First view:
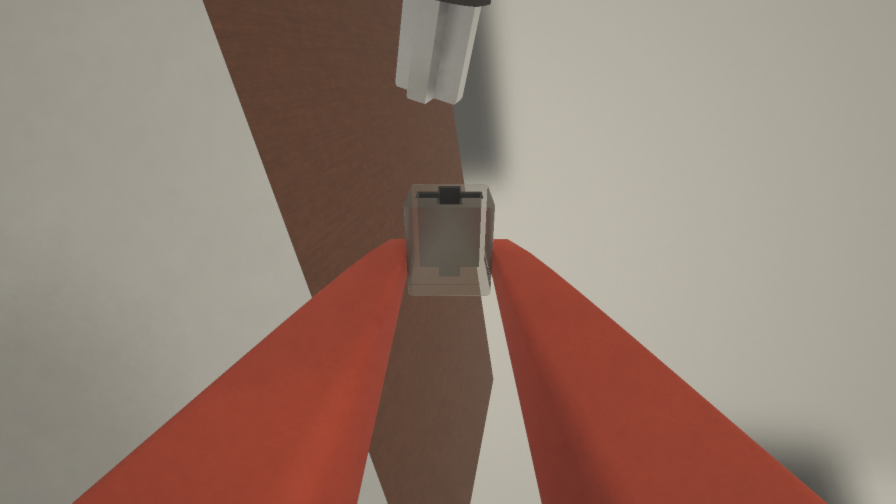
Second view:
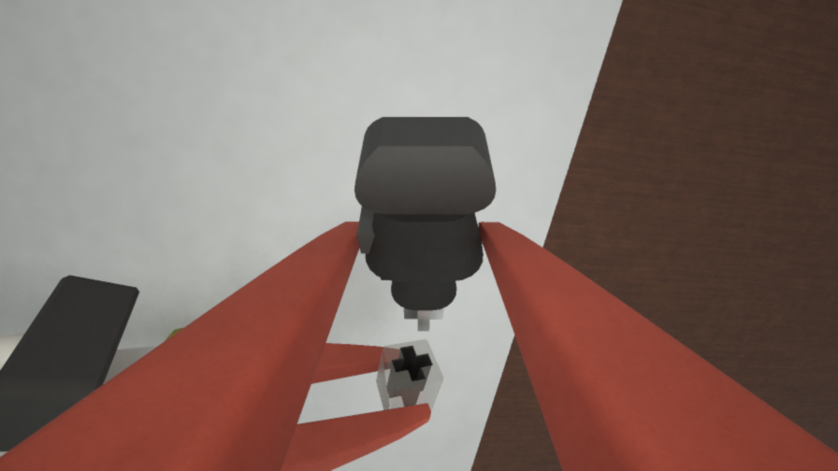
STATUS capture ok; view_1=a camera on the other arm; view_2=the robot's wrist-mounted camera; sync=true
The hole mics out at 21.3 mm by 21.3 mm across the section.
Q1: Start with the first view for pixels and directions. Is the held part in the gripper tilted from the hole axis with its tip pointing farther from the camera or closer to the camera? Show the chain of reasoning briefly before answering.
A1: If it were straight, the held part would be seen about 88° from end-on
It's seen about 72° from end-on
Its rear end leans 88 - 72 = 16° closer to the camera, so its tip points farther from the camera
So: Farther
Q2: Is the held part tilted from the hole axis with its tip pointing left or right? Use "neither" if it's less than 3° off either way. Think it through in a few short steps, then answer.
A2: Tip at (428, 93)
20 mm back along its center line: (439, 19)
If it were straight, that would be at (426, 17)
The difference has a component of 13.0 px right
At about 3.56 px/mm, that's 13.0 / 3.56 = 3.7 mm
Its rear end leans asin(3.7 / 20) = 11° that way, so its tip points left
So: Left
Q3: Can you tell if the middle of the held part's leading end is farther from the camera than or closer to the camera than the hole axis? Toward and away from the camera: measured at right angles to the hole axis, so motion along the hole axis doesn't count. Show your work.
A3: The first view: tip at (428, 93), hole at (449, 194)
The second view: tip at (423, 314), hole at (412, 362)
Let g be the gap along the axis, d the offset away from the first view's camera, and s the offset to the right in the first view
s ≈ -6.4 mm
In the first view it looks 31.0 mm out along the axis: 0.96 g + 0.28 d + 0.01 s = 31.0
In the second view it looks -1.3 mm across the axis (right is positive): 0.83 d + 0.55 s = -1.3
Solving: g = 31.6 mm, d = 2.7 mm
So: Farther
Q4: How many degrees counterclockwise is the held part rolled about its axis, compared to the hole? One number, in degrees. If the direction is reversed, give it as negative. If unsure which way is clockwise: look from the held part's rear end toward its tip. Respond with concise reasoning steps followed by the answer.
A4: Across its tip, its midline runs from (400, 84) to (457, 102)
Matched to the hole, that would run from (397, 86) to (458, 99)
So it's rolled about 18° clockwise
So: -18
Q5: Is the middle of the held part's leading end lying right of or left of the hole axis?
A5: Left
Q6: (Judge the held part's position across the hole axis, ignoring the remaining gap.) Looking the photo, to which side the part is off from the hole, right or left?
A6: Left
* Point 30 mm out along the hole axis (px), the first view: (449, 98)
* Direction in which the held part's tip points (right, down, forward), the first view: [-0.19, 0.75, 0.64]
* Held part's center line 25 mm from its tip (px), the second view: (423, 289)
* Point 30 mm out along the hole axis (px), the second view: (422, 326)
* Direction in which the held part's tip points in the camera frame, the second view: [0.00, 0.66, 0.76]
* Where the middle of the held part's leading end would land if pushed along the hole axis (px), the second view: (412, 352)
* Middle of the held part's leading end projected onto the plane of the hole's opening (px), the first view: (430, 192)
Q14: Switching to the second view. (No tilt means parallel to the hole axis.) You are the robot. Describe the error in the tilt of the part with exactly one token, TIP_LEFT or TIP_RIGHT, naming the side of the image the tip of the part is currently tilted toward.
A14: TIP_RIGHT
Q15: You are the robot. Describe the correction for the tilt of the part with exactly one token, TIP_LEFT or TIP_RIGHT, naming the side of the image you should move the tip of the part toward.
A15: TIP_LEFT
